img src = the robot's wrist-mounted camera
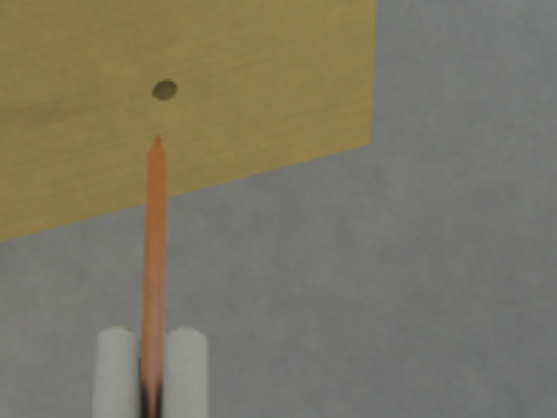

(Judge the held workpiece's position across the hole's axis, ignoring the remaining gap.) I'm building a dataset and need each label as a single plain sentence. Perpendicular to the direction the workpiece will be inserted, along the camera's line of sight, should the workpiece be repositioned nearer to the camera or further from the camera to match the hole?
It should be repositioned nearer to the camera.
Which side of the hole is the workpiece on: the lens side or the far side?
the far side
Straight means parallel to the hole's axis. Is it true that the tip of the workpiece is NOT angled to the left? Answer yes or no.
yes
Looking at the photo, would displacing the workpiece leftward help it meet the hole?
No
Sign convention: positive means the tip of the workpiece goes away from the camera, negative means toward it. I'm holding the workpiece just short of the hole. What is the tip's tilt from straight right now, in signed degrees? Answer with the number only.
2
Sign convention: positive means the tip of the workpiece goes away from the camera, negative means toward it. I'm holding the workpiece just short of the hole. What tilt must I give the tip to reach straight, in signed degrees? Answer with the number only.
-2
